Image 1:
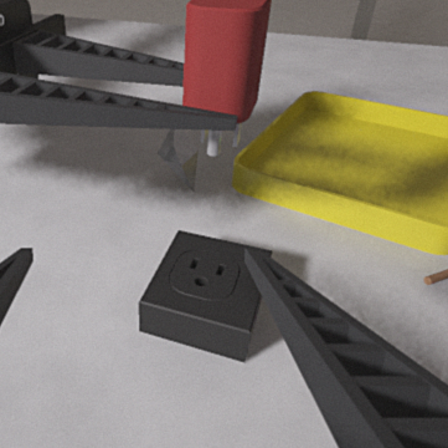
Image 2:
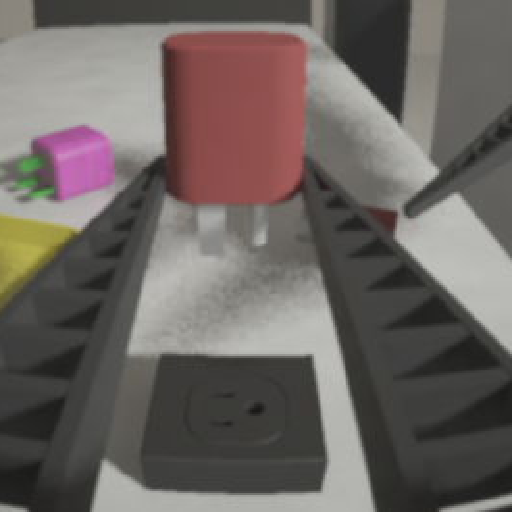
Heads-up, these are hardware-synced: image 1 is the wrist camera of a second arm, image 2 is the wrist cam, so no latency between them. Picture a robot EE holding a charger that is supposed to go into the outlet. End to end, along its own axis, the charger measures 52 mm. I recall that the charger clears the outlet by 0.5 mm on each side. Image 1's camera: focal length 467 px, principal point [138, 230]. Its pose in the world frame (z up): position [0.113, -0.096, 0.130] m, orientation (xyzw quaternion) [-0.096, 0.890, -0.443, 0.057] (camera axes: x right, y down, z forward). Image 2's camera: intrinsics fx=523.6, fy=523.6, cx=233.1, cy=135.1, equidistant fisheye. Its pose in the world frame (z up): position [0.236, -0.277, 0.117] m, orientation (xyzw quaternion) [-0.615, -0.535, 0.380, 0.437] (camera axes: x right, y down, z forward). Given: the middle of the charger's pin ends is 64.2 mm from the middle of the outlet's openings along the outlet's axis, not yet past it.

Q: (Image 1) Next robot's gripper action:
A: Shift the charger 0.9 mm closer to the camera. Then guide it straight in.
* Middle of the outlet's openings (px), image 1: [204, 273]
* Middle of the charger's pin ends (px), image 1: [217, 147]
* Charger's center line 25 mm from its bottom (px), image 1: [222, 82]
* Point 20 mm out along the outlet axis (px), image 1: [207, 239]
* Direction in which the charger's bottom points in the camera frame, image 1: [0.02, 0.80, 0.60]
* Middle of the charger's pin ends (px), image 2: [233, 242]
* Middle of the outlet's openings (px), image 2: [236, 407]
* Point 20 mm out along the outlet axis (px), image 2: [236, 365]
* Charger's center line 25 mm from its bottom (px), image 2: [233, 151]
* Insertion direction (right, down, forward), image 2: [0.00, 0.94, 0.33]
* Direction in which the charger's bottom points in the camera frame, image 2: [0.00, 0.94, 0.33]
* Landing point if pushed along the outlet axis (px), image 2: [233, 407]
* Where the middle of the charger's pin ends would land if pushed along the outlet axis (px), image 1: [205, 272]
